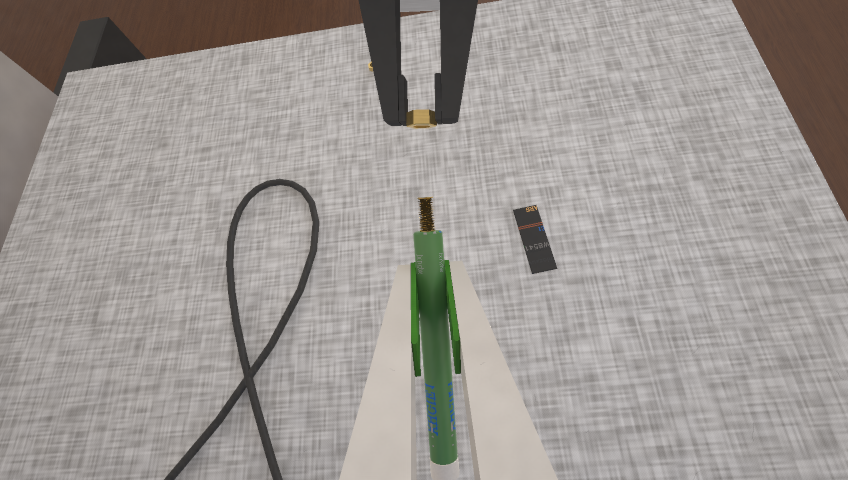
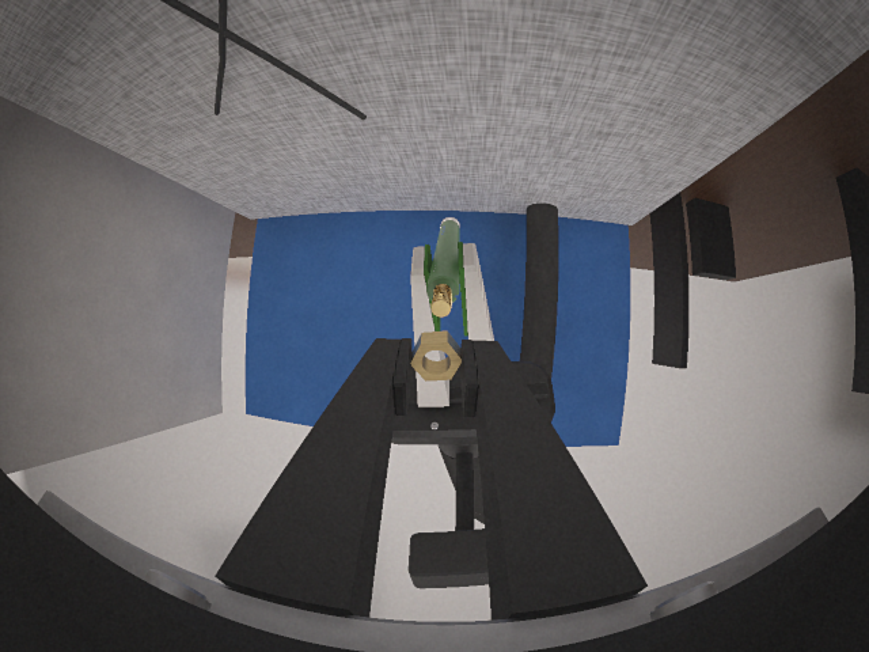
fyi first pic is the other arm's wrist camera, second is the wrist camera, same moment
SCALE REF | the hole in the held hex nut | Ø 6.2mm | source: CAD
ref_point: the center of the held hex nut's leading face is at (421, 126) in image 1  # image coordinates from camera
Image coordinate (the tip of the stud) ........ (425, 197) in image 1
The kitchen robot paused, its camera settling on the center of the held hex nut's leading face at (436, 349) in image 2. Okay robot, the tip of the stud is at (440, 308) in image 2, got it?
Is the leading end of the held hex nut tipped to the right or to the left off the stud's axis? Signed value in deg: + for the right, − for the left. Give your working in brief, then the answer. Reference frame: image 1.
Leading end at (421, 126)
10 mm back along its center line: (421, 98)
If it were straight, that would be at (419, 98)
The difference has a component of 1.5 px to the right
At about 2.78 px/mm, that's 1.5 / 2.78 = 0.5 mm
Its back end leans asin(0.5 / 10) = 3° that way, so its leading end points to the left
So: -3

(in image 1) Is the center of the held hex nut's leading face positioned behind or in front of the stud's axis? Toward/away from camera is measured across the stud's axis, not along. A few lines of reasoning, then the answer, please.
Image 1: leading end at (421, 126), stud at (425, 197)
Image 2: leading end at (436, 349), stud at (440, 308)
Let g be the gap along the axis, d the offset away from image 1's camera, and s the offset to the right in image 1
s ≈ 0.6 mm
In image 1 it looks 25.5 mm out along the axis: 1.0 g + 0.01 d = 25.5
In image 2 it looks 9.1 mm out along the axis: 0.45 g - 0.88 d - 0.16 s = 9.1
Solving: g = 25.5 mm, d = 2.6 mm
So: behind

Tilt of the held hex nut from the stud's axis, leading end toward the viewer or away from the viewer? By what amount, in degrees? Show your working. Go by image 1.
If it were straight, the held hex nut would be seen about 98° from end-on
It's seen about 99° from end-on
Its back end leans 99 - 98 = 1° away from the viewer, so its leading end points toward the viewer
So: toward, 1°
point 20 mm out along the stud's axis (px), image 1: (421, 141)
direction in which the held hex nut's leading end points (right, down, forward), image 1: [0.02, 1.00, 0.10]
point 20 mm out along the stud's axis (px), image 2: (436, 346)
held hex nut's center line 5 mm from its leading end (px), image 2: (436, 362)
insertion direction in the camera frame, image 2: [0.07, -0.49, 0.87]
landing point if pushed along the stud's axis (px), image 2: (442, 300)
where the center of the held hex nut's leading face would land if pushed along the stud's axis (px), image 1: (426, 197)
